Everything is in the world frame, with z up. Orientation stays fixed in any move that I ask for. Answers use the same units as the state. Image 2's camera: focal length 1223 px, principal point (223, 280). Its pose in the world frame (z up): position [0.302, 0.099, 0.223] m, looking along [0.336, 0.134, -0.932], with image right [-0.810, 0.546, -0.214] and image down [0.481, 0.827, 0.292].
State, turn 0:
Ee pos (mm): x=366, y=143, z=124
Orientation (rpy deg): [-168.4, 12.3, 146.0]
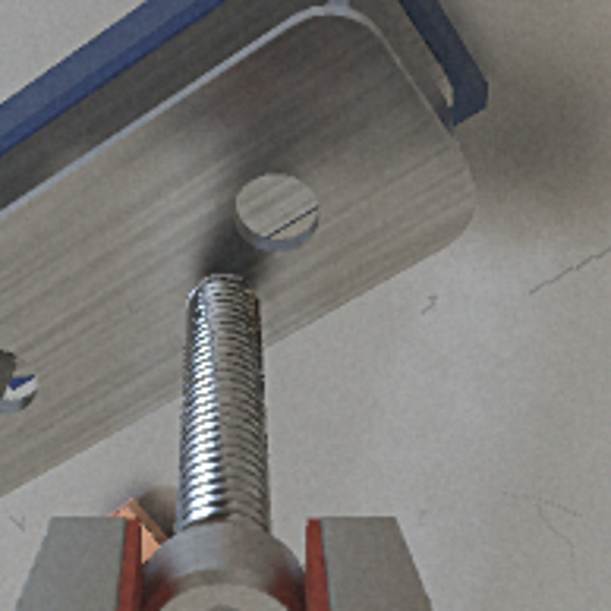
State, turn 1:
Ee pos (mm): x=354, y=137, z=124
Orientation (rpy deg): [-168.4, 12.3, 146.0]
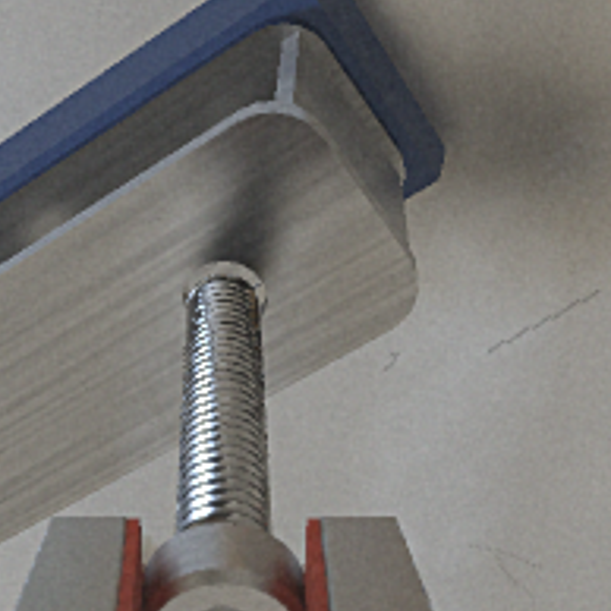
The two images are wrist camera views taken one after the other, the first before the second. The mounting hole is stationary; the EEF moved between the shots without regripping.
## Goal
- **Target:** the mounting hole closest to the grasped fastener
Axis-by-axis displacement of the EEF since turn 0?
x=-12, y=-6, z=0
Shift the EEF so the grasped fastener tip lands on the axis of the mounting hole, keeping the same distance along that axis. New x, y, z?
x=354, y=137, z=124
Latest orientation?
[-168.4, 12.3, 146.0]
